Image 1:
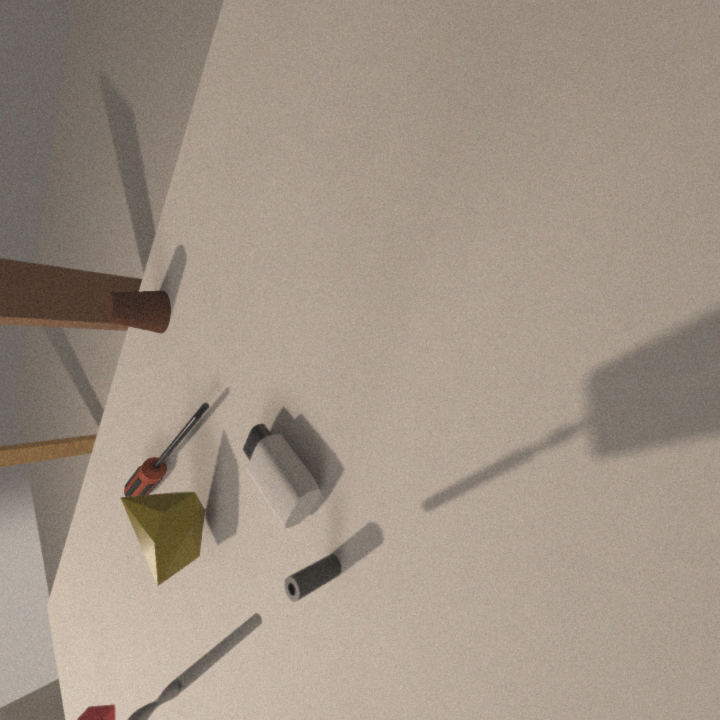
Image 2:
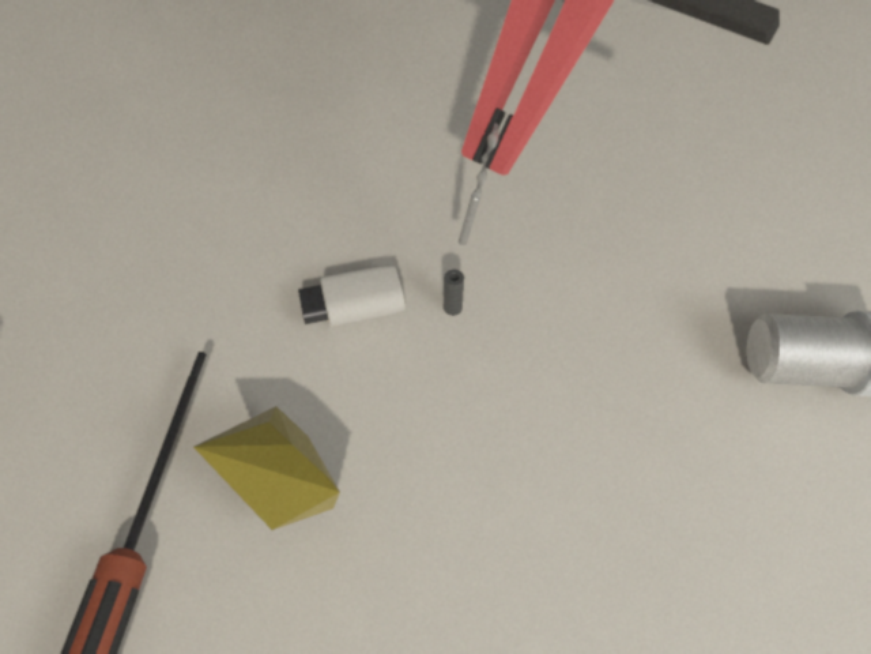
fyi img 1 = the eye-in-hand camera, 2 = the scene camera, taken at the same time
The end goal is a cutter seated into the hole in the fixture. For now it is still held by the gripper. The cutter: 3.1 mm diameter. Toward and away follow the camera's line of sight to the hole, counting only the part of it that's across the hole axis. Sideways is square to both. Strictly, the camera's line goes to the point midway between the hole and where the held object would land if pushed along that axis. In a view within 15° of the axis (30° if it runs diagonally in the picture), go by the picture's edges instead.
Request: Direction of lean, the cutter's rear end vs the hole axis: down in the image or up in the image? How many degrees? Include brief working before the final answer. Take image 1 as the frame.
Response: Leading end at (259, 618)
20 mm back along its center line: (190, 675)
If it were straight, that would be at (186, 661)
The difference has a component of 15.2 px down in the image
At about 4.91 px/mm, that's 15.2 / 4.91 = 3.1 mm
Its rear end leans asin(3.1 / 20) = 9° that way, so its leading end points up in the image
Answer: 9° down
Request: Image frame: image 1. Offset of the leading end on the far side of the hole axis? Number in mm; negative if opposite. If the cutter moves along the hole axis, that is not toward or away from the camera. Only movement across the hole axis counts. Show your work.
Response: Image 1: leading end at (259, 618), hole at (291, 589)
Image 2: leading end at (462, 242), hole at (454, 277)
Let g be the gap along the axis, d the offset away from image 1's camera, and s the offset downward in image 1
s ≈ 2.3 mm
In image 1 it looks 10.5 mm out along the axis: 0.84 g + 0.54 d - 0.01 s = 10.5
In image 2 it looks 11.9 mm out along the axis: 0.64 g - 0.77 d - 0.01 s = 11.9
Solving: g = 14.7 mm, d = -3.3 mm
Answer: -3.3
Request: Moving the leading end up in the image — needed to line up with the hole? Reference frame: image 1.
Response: Yes
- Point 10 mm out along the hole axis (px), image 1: (264, 604)
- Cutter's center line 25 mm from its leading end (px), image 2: (477, 191)
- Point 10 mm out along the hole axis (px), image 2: (455, 258)
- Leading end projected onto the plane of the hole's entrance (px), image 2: (460, 270)
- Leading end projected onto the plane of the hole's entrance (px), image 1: (300, 593)
